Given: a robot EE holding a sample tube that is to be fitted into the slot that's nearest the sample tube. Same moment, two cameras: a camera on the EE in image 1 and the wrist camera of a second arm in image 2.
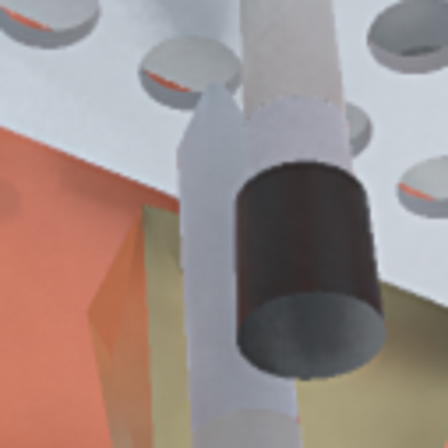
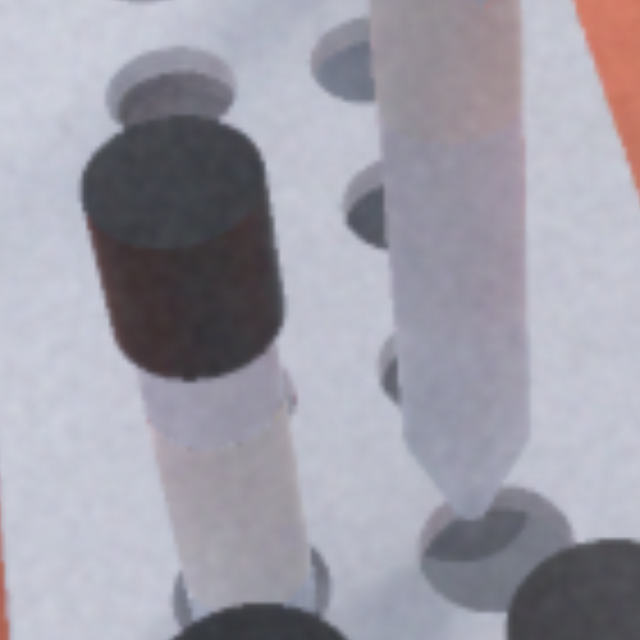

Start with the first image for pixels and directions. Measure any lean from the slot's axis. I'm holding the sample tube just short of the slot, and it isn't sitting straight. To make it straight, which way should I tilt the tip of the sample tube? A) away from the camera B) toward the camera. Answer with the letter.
A

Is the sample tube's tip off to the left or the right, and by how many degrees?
The left, 4°

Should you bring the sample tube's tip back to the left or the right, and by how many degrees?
The right, 4°

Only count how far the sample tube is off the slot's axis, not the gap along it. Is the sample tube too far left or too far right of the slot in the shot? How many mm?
Right, 3.0 mm

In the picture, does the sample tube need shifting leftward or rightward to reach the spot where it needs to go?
It needs shifting leftward.

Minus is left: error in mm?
3.0 mm
